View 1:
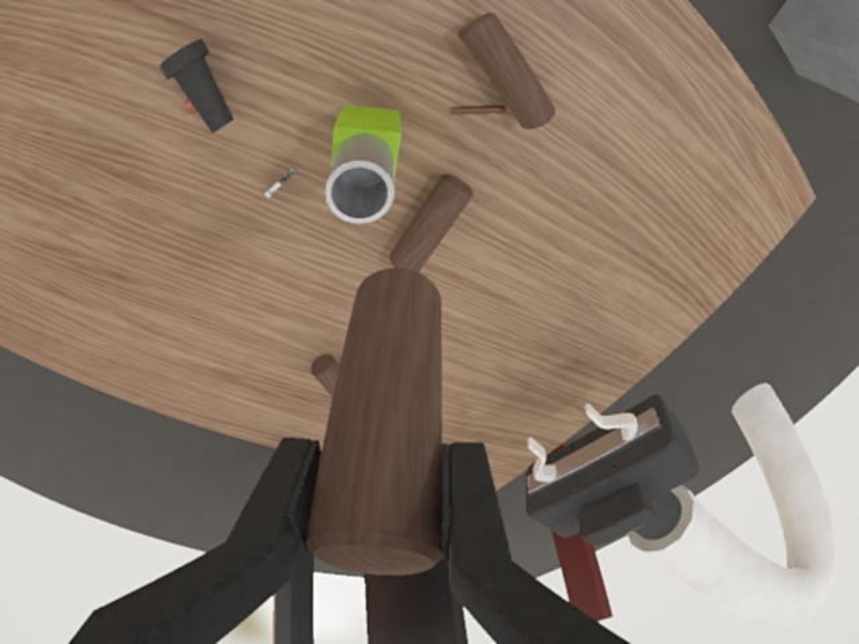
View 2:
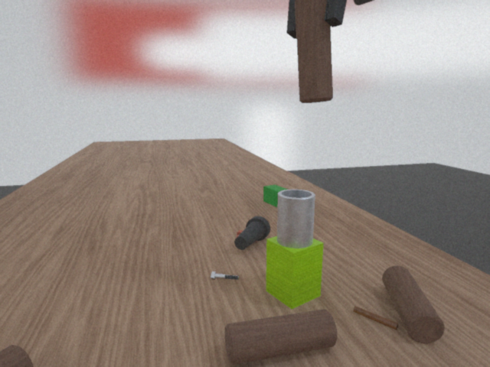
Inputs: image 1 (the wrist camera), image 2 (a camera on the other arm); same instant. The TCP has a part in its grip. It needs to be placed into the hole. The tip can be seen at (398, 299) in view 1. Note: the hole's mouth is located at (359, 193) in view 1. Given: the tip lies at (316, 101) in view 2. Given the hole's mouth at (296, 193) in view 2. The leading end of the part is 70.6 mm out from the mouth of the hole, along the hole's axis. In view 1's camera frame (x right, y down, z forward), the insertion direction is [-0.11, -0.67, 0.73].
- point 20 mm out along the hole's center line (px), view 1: (356, 216)
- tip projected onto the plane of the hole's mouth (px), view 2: (311, 197)
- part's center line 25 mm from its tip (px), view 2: (314, 65)
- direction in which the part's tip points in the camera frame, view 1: [0.00, -0.67, 0.74]
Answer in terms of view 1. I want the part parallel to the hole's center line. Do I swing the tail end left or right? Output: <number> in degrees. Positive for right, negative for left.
6
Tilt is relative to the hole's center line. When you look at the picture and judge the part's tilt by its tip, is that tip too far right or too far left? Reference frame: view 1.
The tip is too far right.
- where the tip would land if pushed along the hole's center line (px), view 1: (393, 191)
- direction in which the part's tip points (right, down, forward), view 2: [0.07, 0.99, 0.15]
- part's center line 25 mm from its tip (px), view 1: (390, 369)
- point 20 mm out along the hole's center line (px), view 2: (297, 168)
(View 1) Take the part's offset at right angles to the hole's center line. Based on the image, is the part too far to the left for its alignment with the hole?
No
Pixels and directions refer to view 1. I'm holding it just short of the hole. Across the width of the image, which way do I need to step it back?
To the left.
